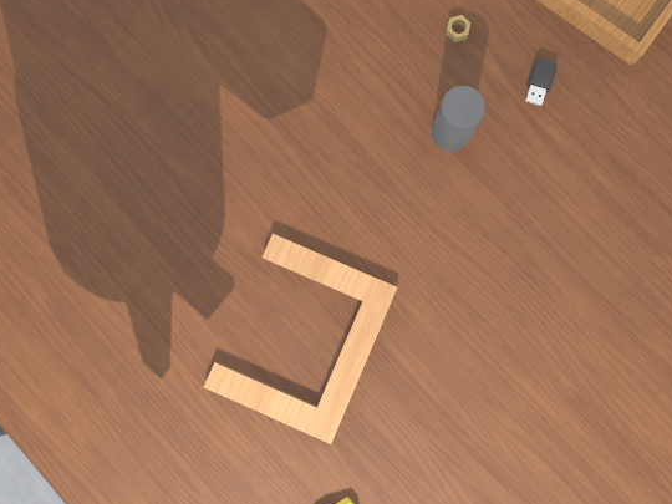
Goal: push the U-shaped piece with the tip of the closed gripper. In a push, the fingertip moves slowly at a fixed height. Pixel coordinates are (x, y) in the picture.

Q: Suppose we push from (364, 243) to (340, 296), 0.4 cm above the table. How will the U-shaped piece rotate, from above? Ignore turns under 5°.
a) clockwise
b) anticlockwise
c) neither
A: c
